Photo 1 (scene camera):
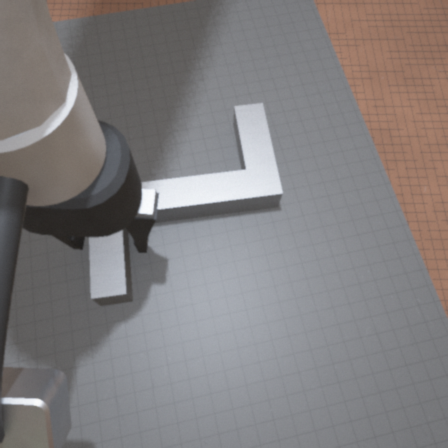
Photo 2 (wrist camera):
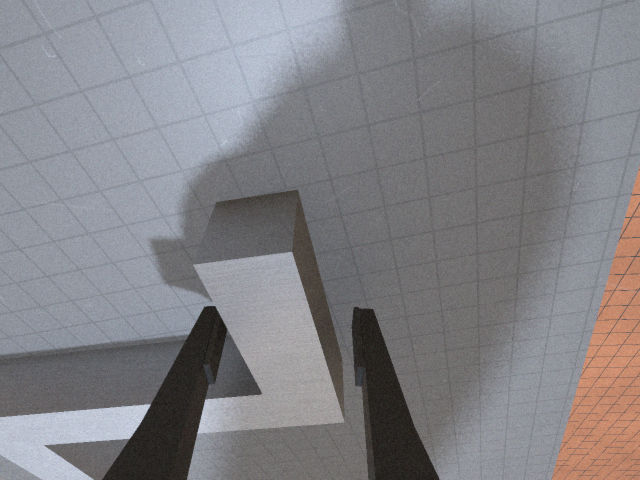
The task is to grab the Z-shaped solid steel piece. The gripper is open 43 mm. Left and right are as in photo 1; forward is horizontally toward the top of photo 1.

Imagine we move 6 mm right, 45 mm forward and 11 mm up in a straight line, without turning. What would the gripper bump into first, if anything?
The Z-shaped solid steel piece
